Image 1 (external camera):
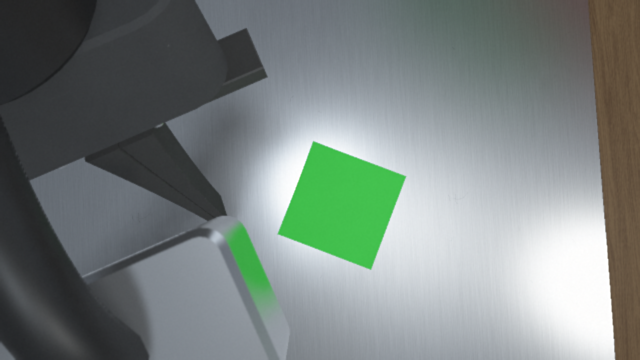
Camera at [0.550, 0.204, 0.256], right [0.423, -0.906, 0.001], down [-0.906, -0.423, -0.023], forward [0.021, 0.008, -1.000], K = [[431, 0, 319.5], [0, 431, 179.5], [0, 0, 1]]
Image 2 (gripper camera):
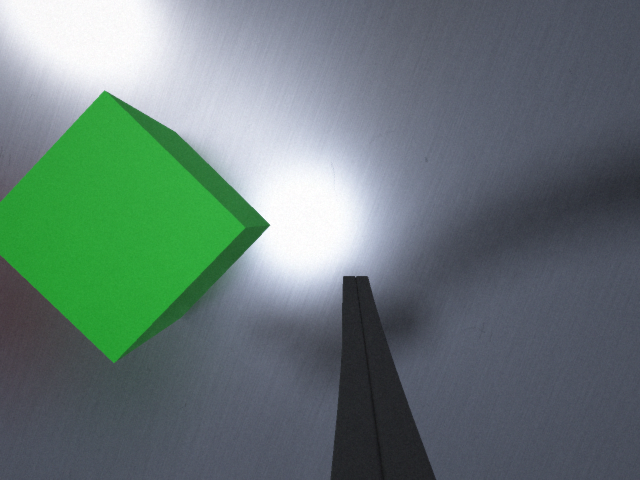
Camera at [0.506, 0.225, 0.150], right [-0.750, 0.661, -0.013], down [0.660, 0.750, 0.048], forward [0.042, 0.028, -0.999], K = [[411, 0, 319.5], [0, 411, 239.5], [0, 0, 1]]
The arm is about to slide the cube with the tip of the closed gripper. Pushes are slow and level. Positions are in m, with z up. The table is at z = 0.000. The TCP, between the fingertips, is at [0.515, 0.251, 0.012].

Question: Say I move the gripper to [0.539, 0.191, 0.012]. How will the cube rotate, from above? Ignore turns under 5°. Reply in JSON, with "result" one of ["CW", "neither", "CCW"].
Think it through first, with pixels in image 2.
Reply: The push goes from [354, 294] to [183, 208].
In image 2, it goes mostly left.
The center of mass is at [150, 227]. Projected to the push's height, it's at [165, 226].
The push's line passes above the center of mass.
Pushing left, above the center of mass, turns it counterclockwise.
Answer: {"result": "CCW"}
